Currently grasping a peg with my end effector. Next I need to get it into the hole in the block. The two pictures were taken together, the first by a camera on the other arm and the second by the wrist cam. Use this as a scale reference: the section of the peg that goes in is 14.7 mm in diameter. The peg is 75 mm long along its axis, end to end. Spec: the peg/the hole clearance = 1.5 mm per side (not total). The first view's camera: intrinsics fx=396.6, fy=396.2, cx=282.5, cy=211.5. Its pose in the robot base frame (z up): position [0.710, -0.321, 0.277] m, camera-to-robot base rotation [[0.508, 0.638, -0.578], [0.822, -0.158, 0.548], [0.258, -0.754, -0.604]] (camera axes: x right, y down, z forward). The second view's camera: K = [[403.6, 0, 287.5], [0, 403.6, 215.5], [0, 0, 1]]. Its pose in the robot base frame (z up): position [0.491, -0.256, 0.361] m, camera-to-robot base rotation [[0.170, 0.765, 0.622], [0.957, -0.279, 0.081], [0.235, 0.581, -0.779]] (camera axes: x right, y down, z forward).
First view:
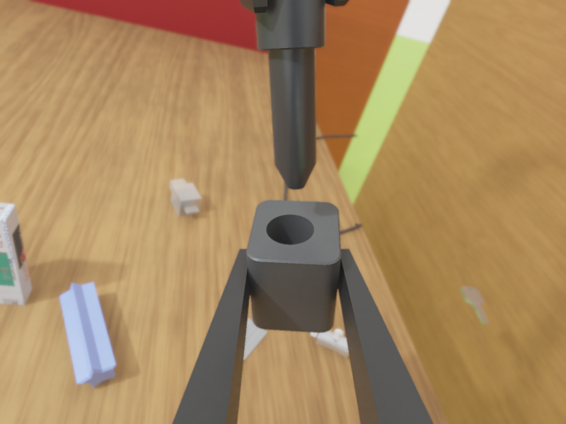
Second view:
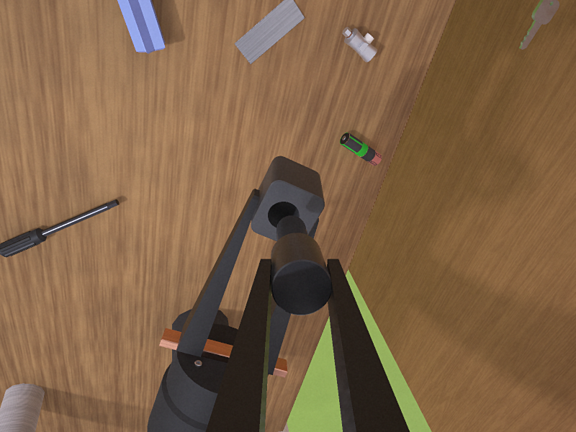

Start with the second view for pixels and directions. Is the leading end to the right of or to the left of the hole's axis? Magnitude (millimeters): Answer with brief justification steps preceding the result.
Leading end at (290, 224), hole at (283, 215)
Gap along the axis ≈ 15.6 mm
Pushed straight in, it lands at (290, 210)
Its miss has a component of 6.5 px right
Scale that way ≈ 1.8 px/mm
Offset = 6.5 / 1.8 = 3.6 mm
So: Right, 3.6 mm

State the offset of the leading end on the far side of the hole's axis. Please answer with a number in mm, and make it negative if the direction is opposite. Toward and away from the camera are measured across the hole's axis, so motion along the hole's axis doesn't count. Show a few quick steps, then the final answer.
The second view: leading end at (290, 224), hole at (283, 215)
The first view: leading end at (296, 186), hole at (290, 228)
Let g be the gap along the axis, d the offset away from the second view's camera, and s the offset to the right in the second view
s ≈ 3.6 mm
In the second view it looks 4.5 mm out along the axis: 0.48 g + 0.88 d - 0.01 s = 4.5
In the first view it looks 15.0 mm out along the axis: 0.78 g - 0.58 d + 0.23 s = 15.0
Solving: g = 15.7 mm, d = -3.4 mm
So: -3.4

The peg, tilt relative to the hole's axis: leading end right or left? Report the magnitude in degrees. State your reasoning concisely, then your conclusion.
Leading end at (290, 224)
50 mm back along its center line: (296, 260)
If it were straight, that would be at (290, 285)
The difference has a component of 5.8 px right
At about 2.45 px/mm, that's 5.8 / 2.45 = 2.4 mm
Its tail end leans asin(2.4 / 50) = 3° that way, so its leading end points left
So: Left, 3 degrees

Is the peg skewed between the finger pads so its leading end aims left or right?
Left

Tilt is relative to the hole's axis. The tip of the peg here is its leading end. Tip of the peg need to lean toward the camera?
Yes

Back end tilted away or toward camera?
toward
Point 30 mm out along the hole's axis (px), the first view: (290, 156)
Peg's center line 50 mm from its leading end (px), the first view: (290, 32)
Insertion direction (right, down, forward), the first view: [0.01, 0.80, 0.59]
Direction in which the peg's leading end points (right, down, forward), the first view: [0.04, 0.92, 0.39]
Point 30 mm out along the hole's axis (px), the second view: (282, 245)
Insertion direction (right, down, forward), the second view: [0.00, -0.48, 0.88]
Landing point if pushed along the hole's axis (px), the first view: (295, 221)

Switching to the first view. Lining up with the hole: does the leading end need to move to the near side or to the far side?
Near side

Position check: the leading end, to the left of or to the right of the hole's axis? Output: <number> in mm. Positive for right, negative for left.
2.0
